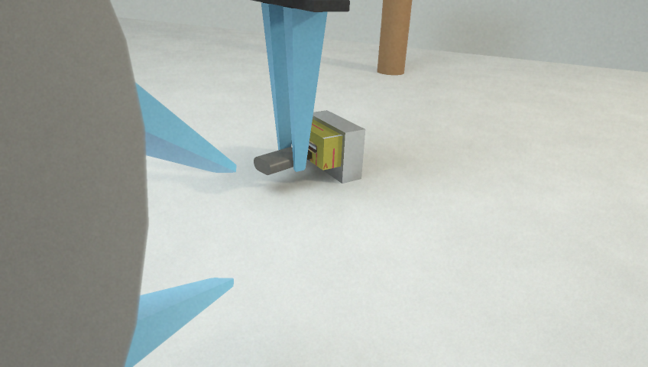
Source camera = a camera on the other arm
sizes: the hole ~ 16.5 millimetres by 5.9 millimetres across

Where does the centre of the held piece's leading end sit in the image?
(304, 152)
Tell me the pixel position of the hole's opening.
(310, 146)
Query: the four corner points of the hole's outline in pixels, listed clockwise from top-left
(305, 138), (316, 146), (316, 153), (304, 146)
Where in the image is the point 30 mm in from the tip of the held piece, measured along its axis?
(272, 162)
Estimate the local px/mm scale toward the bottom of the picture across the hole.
1.4
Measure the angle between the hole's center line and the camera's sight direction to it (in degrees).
61°
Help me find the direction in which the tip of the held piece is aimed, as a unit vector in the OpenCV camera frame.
[0.71, -0.28, 0.65]
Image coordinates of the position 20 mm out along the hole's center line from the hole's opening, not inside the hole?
(286, 150)
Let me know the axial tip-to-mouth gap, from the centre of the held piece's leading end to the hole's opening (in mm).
4.9 mm
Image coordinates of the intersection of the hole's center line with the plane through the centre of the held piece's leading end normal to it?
(304, 147)
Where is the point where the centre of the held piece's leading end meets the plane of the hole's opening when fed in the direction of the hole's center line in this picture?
(310, 151)
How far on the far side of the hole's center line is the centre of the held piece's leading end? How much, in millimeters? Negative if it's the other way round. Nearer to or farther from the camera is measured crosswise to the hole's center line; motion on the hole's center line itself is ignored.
1.4
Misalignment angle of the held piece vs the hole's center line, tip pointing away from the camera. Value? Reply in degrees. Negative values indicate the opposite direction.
12
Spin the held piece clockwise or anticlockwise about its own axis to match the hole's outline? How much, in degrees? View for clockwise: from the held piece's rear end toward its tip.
0°
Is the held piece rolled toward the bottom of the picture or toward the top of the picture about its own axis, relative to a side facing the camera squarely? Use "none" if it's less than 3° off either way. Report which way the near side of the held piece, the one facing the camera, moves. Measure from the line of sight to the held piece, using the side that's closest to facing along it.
Down
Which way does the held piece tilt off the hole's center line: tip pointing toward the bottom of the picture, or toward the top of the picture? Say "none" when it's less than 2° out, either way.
Up
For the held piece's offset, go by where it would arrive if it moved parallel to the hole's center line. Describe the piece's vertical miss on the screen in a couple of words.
Too far down
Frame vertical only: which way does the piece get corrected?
Toward the top
